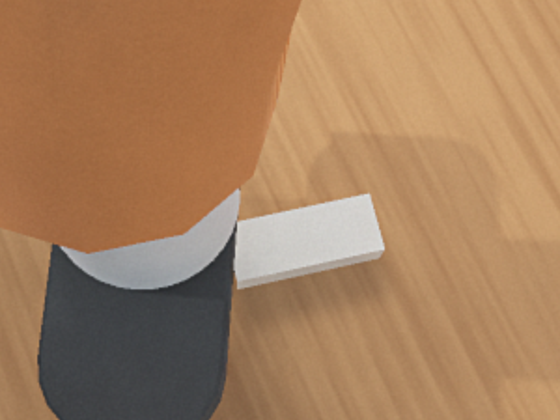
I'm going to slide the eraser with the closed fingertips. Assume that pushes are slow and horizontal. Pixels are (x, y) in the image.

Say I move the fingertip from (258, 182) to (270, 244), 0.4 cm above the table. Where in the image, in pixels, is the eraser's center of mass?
(303, 241)

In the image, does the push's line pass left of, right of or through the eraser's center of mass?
Left of it

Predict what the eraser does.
It slides, and turns counterclockwise by about 35° (seen from above).
